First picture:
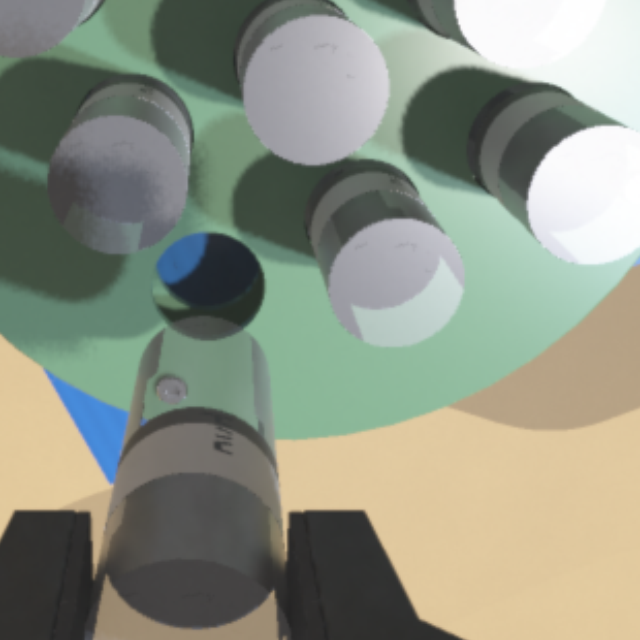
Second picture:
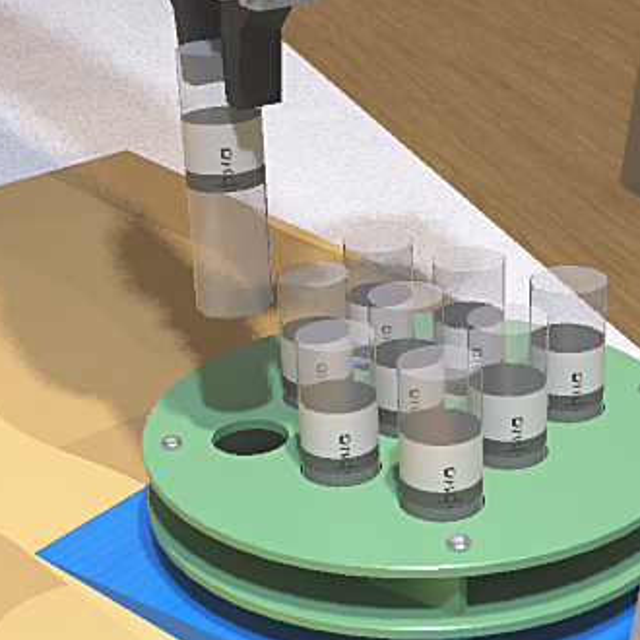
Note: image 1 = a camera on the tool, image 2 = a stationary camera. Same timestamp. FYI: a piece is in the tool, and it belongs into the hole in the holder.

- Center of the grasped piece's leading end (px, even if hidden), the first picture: (203, 375)
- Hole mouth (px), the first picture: (208, 287)
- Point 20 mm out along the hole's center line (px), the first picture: (208, 329)
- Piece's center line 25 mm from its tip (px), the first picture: (199, 455)
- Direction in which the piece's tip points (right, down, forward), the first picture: [0.04, -0.40, 0.91]
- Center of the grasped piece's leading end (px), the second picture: (235, 306)
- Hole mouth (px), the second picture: (250, 437)
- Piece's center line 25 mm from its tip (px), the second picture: (228, 208)
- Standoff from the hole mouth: 35.8 mm
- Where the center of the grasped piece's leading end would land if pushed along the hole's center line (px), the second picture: (245, 437)
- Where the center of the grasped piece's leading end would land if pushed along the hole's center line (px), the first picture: (204, 293)
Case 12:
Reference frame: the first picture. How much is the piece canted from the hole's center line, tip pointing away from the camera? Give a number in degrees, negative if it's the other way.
1
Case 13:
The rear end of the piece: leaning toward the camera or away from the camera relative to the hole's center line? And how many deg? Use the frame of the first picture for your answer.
1 deg toward
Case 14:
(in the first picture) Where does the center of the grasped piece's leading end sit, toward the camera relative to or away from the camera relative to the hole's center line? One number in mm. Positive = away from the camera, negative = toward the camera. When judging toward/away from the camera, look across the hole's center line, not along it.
1.0
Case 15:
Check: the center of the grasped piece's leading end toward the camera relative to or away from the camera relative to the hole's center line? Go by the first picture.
Away
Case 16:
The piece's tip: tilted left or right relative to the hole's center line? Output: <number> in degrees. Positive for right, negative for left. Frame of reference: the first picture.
1
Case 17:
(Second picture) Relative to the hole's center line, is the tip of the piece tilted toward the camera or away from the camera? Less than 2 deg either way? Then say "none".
none
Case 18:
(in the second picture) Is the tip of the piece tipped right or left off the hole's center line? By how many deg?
0 deg
